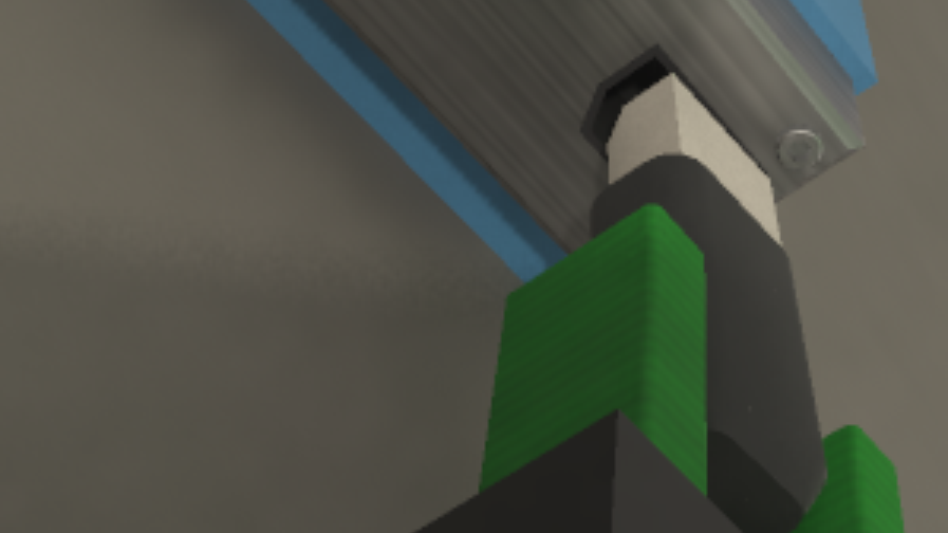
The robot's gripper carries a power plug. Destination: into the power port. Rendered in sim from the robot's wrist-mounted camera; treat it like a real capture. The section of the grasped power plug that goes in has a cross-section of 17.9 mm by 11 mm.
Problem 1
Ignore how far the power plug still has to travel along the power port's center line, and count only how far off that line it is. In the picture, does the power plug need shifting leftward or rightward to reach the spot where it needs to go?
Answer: It needs shifting leftward.
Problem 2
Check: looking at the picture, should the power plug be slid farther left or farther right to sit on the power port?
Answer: Farther left
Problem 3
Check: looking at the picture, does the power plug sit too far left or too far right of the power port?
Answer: Too far right
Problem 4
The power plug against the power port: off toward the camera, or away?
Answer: toward the camera
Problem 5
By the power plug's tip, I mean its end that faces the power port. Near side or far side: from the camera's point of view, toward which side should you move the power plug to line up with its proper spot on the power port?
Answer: Far side
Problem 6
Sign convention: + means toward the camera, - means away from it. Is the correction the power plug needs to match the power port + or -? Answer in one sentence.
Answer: The correction is -.
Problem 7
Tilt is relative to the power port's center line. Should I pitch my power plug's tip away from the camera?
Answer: Yes.
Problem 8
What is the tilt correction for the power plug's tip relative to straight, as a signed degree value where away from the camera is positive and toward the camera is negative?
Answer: +4.4°
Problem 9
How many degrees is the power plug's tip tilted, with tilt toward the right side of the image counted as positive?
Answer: -2.8°
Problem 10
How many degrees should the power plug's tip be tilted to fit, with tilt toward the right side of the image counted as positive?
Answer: 2.8°
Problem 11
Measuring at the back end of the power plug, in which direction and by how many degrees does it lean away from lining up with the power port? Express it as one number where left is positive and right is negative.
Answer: -2.8°
